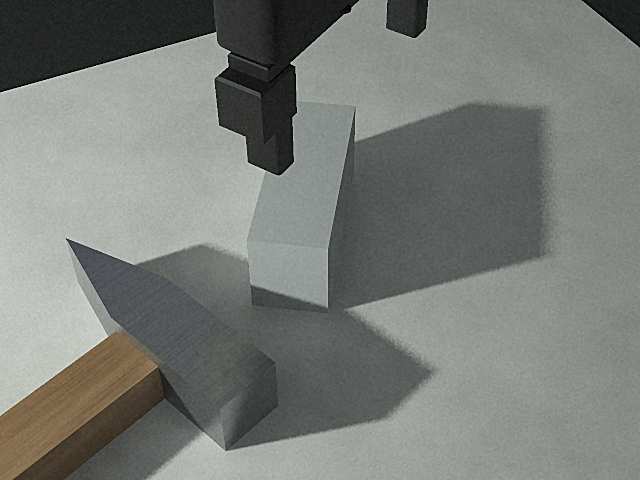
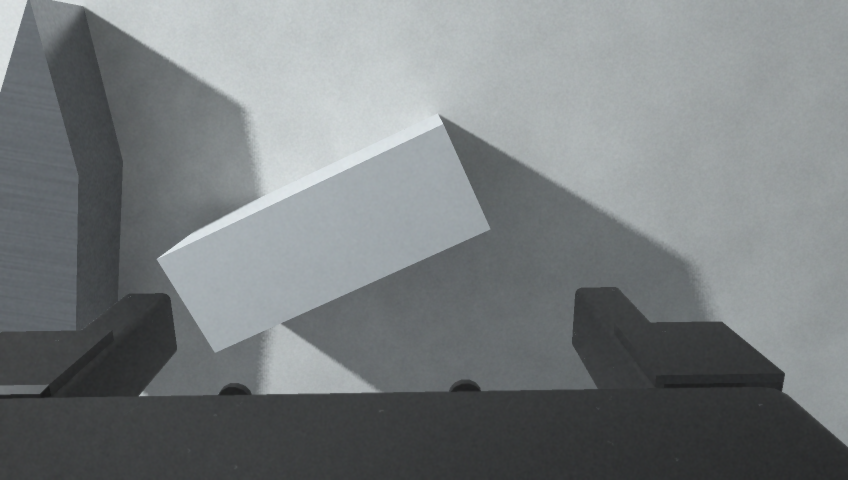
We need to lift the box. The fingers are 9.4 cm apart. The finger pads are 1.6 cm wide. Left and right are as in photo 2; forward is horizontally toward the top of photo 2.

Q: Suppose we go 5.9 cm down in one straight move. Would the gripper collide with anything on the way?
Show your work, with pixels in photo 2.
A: Path of the gripper's tip: (374, 320) to (386, 248)
Height above the table: 7.5 cm to 1.6 cm
After 3.6 cm, a finger hits the box at (214, 250).
Answer: Yes
